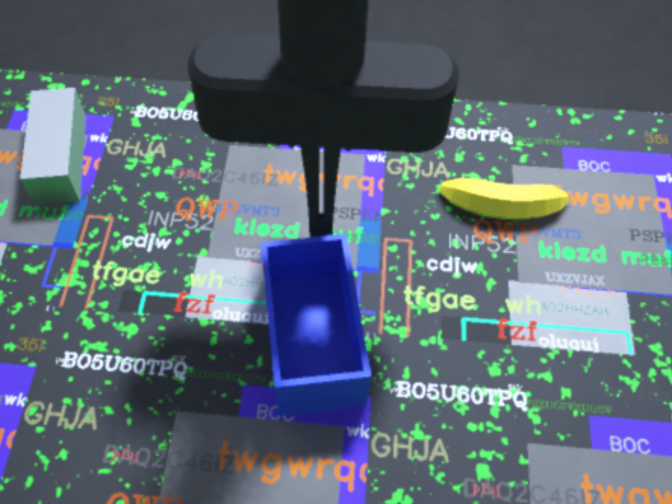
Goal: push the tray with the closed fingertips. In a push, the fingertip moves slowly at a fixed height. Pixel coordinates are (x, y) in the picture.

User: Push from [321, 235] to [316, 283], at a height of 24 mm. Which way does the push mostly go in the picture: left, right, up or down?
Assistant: down

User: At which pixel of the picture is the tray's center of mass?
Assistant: [313, 326]

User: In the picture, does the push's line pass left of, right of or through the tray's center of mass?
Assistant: Through it

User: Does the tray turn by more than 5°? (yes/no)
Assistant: no
